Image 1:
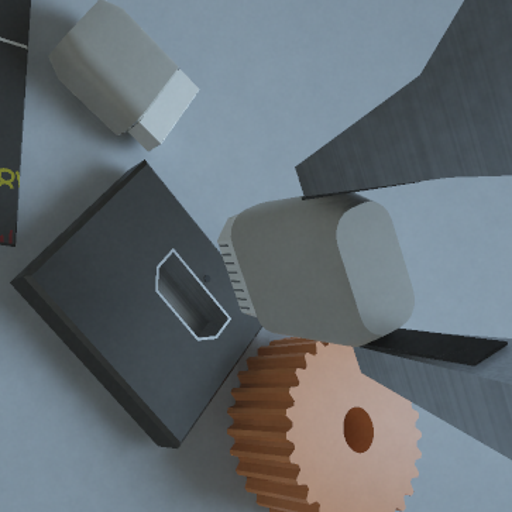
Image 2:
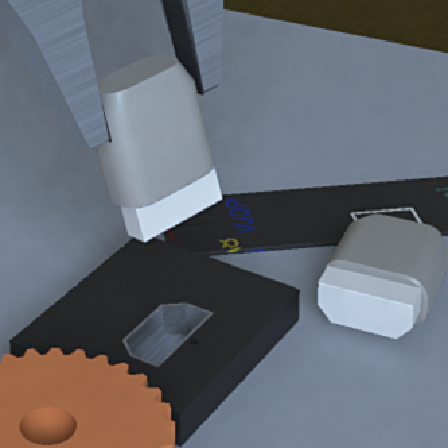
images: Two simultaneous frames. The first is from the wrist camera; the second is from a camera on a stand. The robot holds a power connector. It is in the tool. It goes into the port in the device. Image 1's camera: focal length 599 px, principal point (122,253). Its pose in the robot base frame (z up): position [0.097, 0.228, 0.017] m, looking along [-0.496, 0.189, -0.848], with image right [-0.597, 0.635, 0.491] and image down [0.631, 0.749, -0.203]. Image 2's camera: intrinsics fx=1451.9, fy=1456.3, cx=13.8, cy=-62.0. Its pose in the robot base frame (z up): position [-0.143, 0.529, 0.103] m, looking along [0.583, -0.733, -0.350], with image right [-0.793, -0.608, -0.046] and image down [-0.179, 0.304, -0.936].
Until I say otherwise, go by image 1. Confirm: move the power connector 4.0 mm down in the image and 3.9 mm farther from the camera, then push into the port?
Not yet. Swing the power connector's tail end 9° up in the image and 10° farther from the camera, pivoting on its tip. Turn it 20° counterclockwise, as seen from its tail end. Then make that move, and push it straight in.

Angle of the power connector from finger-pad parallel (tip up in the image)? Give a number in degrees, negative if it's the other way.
0
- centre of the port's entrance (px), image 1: (189,299)
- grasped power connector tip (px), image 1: (248,267)
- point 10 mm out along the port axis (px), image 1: (213,294)
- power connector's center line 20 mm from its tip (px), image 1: (308,268)
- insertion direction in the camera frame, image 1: [-0.49, 0.20, 0.85]
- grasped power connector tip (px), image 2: (170,215)
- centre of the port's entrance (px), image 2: (164,330)
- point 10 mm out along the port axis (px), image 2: (163,295)
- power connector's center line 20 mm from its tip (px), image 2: (151,139)
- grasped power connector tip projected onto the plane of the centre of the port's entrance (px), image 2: (171,317)
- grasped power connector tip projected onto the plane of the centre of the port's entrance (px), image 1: (174,287)

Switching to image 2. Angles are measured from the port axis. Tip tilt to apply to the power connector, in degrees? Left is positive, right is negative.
+13°

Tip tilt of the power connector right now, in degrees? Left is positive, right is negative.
-13°
